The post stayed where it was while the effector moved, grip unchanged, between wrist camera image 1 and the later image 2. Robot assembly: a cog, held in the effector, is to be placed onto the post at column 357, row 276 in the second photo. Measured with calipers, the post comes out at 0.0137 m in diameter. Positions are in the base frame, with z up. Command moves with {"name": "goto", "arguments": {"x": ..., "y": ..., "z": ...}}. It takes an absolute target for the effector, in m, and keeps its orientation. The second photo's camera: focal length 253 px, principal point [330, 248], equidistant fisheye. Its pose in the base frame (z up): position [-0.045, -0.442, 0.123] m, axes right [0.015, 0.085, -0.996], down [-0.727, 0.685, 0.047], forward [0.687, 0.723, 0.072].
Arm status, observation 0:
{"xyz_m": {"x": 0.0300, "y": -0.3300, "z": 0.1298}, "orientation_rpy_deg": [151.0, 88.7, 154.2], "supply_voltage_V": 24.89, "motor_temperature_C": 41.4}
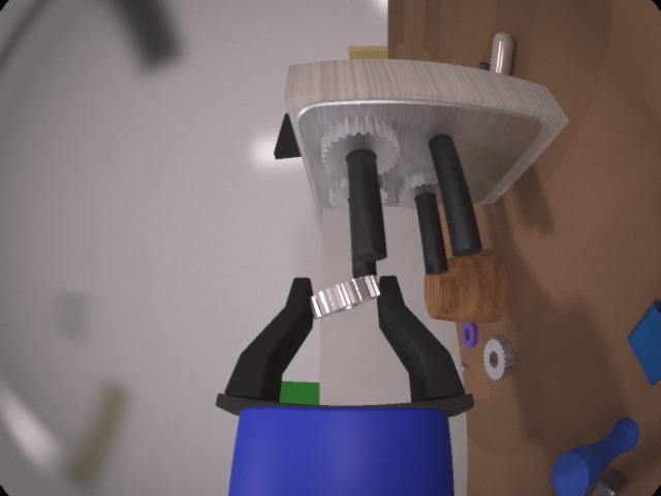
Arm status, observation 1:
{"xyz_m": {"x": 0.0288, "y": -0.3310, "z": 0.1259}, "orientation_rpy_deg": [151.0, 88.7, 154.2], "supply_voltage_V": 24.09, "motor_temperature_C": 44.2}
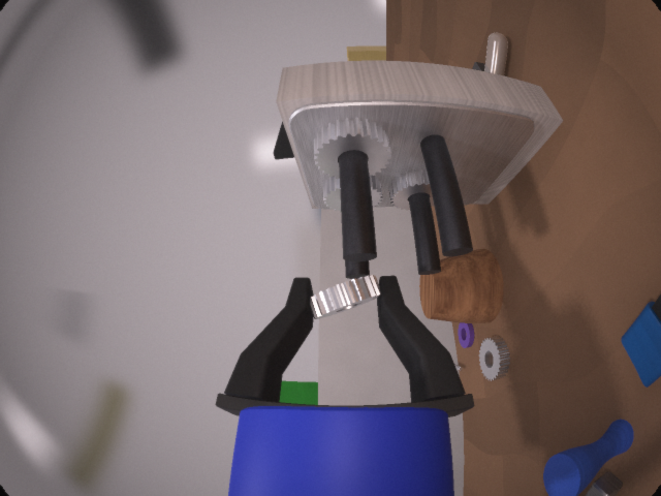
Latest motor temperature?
44.2 C
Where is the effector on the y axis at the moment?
-0.3310 m
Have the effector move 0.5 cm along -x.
{"name": "goto", "arguments": {"x": 0.0238, "y": -0.3310, "z": 0.1259}}
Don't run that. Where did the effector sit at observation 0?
{"x": 0.0300, "y": -0.3300, "z": 0.1298}
